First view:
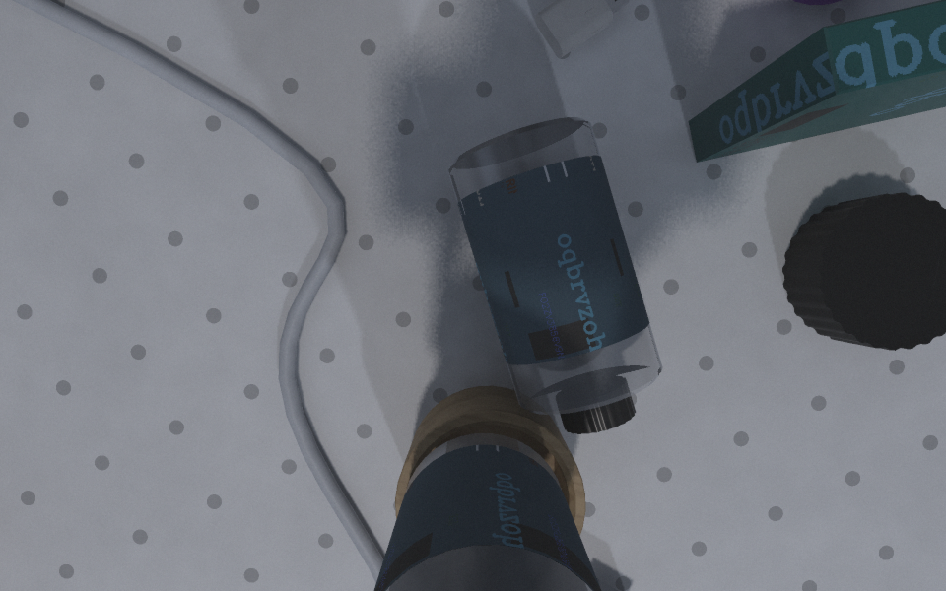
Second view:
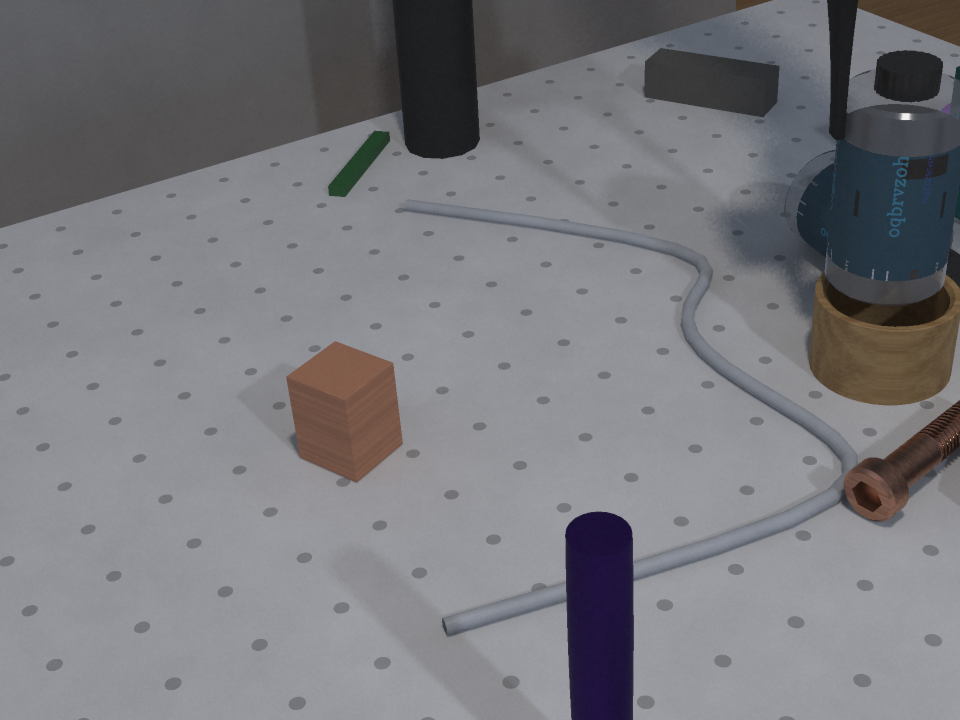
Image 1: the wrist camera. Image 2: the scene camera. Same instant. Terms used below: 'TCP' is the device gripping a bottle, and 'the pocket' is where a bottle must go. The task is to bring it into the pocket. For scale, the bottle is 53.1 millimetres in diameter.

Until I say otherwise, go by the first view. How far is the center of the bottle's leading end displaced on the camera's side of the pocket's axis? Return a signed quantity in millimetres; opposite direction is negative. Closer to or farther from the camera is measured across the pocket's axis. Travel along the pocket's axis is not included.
1.6
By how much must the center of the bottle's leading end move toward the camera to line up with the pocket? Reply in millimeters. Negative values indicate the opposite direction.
-1.6
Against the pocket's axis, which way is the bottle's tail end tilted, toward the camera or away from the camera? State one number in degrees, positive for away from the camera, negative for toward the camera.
0
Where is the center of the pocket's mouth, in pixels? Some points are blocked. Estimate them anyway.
[490, 505]
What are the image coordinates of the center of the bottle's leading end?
[483, 510]
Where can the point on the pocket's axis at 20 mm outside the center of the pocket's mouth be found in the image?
[492, 533]
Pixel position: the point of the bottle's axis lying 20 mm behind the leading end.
[484, 540]
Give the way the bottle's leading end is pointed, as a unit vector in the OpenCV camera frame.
[0.00, -0.05, 1.00]
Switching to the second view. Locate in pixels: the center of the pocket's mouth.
[888, 291]
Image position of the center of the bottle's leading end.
[883, 277]
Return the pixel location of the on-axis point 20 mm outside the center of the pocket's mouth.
[892, 254]
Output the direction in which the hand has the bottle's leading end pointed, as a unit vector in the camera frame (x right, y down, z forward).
[0.06, 0.83, 0.56]
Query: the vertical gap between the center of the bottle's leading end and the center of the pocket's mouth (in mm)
7.3
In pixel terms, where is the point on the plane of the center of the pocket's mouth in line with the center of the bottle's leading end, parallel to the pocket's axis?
[882, 290]
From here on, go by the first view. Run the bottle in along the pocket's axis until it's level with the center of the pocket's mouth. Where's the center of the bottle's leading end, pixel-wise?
[483, 501]
